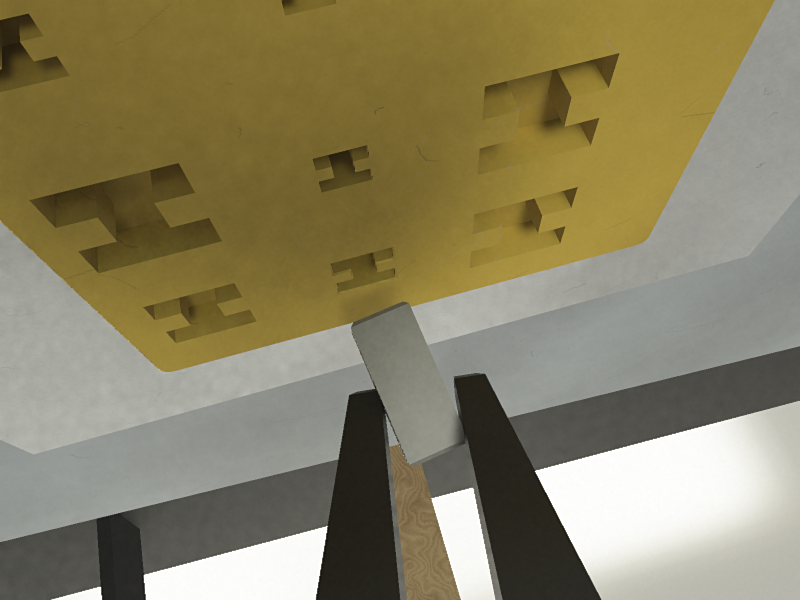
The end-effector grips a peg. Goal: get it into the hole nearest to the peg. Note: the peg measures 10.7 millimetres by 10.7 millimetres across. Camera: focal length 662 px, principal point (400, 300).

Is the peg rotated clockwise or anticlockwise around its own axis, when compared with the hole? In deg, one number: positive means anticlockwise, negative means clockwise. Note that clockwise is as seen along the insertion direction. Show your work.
Across its tip, its midline runs from (353, 325) to (401, 304)
Matched to the hole, that would run from (353, 325) to (401, 304)
So it's rolled about 0°
Answer: 0

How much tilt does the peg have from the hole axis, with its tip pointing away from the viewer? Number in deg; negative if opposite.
-20

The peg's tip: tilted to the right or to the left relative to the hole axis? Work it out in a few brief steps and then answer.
Tip at (377, 314)
20 mm back along its center line: (422, 420)
If it were straight, that would be at (408, 421)
The difference has a component of 14.6 px to the right
At about 5.95 px/mm, that's 14.6 / 5.95 = 2.5 mm
Its rear end leans asin(2.5 / 20) = 7° that way, so its tip points to the left
Answer: left

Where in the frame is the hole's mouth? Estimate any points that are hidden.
(364, 271)

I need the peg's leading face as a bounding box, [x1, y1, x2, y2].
[353, 302, 402, 327]

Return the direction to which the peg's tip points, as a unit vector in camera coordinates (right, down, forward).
[-0.40, -0.91, 0.10]

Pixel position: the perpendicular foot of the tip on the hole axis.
(377, 314)

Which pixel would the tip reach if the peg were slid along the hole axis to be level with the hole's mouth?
(364, 271)
